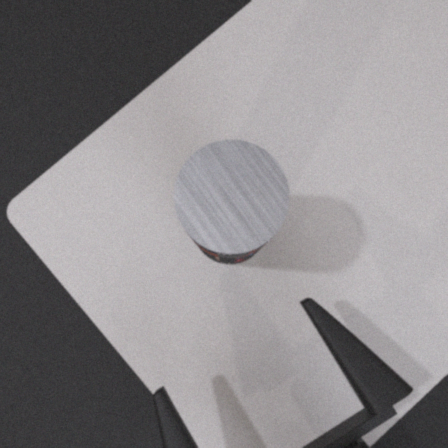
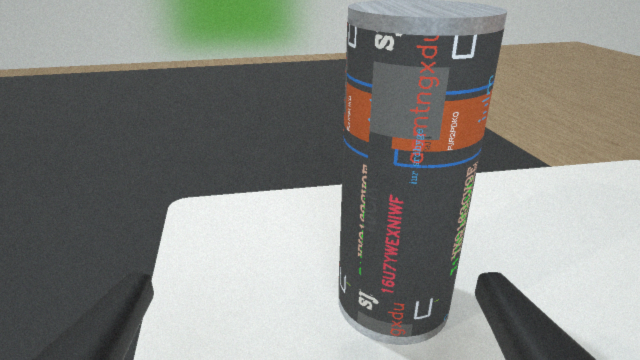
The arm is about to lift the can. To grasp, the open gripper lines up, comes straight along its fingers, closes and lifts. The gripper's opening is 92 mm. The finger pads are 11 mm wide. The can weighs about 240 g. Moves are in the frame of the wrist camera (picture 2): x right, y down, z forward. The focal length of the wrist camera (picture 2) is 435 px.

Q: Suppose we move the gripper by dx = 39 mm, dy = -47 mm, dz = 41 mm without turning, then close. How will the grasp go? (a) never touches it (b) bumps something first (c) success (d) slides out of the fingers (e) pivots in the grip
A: c

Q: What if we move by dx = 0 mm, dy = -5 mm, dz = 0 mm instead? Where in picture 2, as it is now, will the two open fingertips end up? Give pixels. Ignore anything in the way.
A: (152, 265) and (476, 265)

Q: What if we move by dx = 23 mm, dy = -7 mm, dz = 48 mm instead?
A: (258, 238) and (491, 238)

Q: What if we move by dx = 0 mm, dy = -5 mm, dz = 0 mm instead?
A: (152, 266) and (476, 265)

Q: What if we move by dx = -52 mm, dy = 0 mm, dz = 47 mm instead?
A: (66, 255) and (302, 255)

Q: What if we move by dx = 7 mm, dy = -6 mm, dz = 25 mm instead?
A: (202, 249) and (470, 248)

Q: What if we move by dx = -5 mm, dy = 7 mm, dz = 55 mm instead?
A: (191, 270) and (416, 270)
